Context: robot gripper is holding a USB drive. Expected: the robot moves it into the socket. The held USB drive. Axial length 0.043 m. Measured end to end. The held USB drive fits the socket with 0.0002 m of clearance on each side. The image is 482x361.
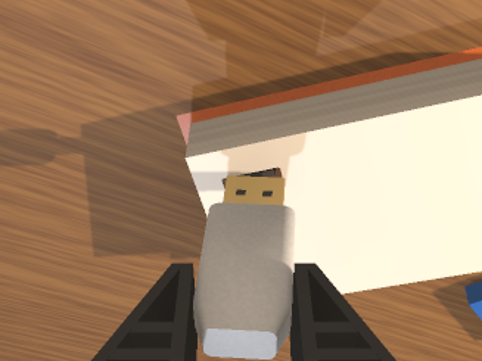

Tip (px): [255, 184]
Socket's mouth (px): [253, 182]
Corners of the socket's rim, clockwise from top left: [221, 178], [279, 166], [285, 186], [227, 198]
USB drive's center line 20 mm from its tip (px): [249, 249]
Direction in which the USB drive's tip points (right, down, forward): [0.07, -0.75, 0.66]
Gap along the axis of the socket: 1.3 mm
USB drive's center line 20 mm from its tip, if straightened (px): [254, 248]
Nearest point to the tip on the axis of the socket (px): [253, 186]
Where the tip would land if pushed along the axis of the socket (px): [255, 181]

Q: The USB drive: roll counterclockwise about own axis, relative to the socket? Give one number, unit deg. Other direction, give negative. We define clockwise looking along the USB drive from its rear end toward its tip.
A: -14.6

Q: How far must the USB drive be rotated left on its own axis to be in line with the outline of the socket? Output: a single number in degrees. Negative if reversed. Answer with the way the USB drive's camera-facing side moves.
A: 14.6

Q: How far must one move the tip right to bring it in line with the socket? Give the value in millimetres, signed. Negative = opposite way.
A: -0.6

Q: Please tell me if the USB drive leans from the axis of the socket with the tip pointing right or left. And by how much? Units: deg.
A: Right, 2.7°

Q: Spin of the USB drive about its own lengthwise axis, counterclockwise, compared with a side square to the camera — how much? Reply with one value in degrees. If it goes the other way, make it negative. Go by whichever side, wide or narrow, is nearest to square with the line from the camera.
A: 4.1
